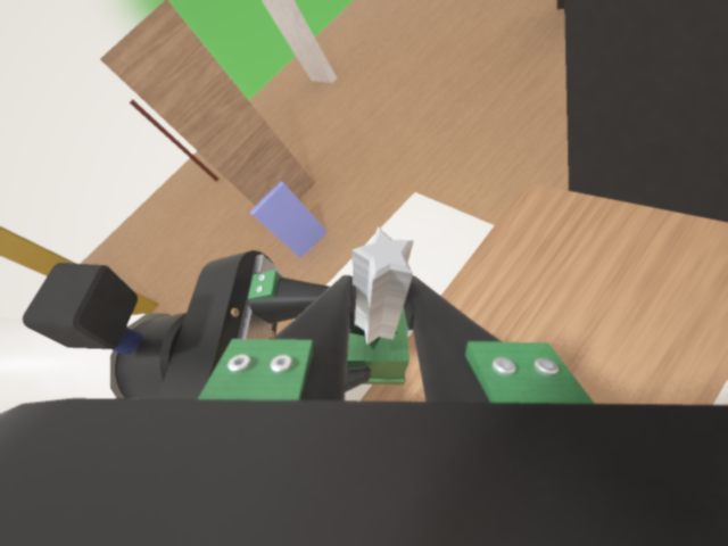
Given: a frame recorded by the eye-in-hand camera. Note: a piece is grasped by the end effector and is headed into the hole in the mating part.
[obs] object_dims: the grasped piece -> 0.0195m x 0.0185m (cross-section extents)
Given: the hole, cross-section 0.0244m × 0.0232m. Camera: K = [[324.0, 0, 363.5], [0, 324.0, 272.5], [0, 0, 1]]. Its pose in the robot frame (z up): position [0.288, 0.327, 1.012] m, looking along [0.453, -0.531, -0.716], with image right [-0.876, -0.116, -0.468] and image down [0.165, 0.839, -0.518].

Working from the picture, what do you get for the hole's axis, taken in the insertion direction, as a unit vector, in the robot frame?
[0.47, 0.00, -0.88]

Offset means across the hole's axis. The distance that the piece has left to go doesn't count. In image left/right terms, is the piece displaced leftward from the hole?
No

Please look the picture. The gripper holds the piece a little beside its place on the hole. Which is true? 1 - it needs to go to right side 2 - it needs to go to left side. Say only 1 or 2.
2

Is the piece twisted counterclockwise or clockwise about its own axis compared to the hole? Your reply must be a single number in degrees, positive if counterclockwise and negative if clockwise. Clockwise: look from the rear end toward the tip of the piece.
-24

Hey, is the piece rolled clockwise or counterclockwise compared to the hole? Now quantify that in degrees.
24 deg clockwise

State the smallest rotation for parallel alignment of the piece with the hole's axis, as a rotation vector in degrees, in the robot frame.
[2, 1, 1]

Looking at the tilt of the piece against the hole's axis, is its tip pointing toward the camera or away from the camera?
away

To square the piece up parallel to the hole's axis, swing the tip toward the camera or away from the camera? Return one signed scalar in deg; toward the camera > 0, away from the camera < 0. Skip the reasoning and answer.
2

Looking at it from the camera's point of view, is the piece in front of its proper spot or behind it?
front

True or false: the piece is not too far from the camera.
True

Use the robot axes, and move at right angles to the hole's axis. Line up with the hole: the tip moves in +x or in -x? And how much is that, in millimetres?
1 mm +x

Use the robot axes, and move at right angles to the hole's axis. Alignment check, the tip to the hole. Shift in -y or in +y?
-y
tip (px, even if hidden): x=375, y=326
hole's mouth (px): x=372, y=325
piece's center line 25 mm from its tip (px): x=379, y=303
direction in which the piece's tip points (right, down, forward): [-0.02, 0.50, 0.86]
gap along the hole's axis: 12 mm
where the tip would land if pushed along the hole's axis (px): x=374, y=335
